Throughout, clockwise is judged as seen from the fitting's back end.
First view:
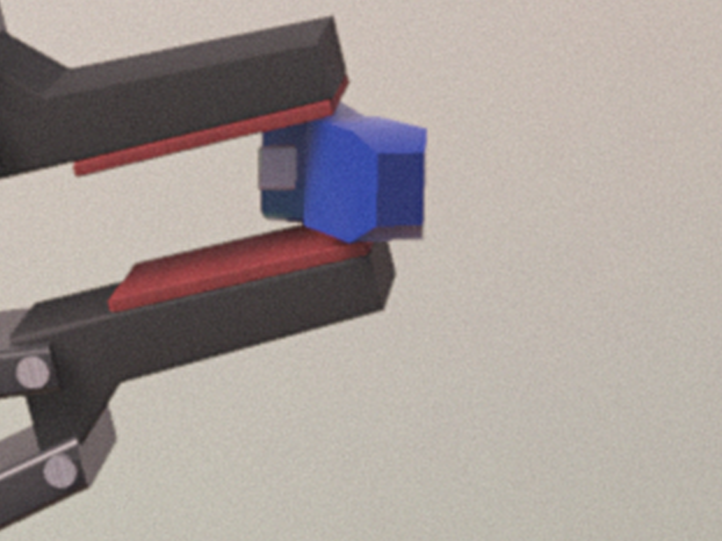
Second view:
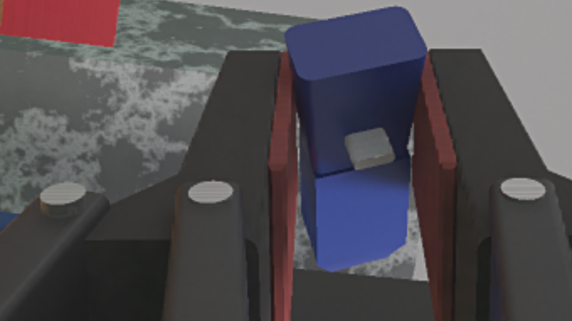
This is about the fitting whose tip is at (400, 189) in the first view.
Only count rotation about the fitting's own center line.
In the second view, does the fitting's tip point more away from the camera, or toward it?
away
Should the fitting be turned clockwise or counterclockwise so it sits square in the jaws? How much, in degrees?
clockwise, 15°
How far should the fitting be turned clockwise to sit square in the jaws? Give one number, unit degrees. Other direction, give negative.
+15
